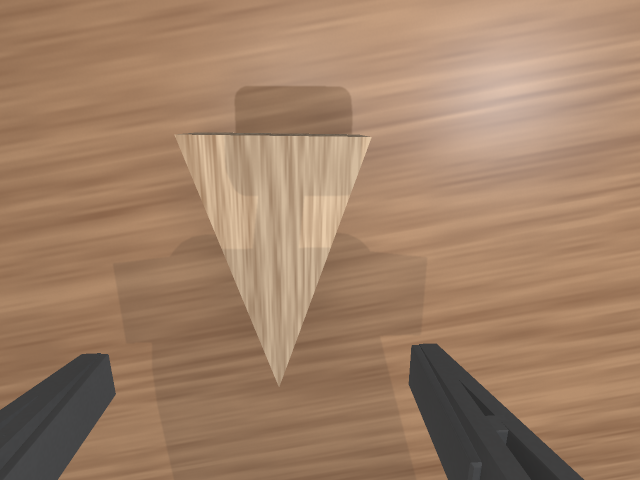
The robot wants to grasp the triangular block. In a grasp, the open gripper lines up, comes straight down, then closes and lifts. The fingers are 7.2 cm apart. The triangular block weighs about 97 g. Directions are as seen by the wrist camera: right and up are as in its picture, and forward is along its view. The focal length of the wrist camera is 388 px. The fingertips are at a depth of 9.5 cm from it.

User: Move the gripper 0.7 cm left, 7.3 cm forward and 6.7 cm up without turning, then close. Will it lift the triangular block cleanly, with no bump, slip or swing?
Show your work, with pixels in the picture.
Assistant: Open fingertips: [187, 158] and [355, 156]
Their height above the table: 2.2 cm
Way in: a finger hits the triangular block at [364, 146].
Answer: No
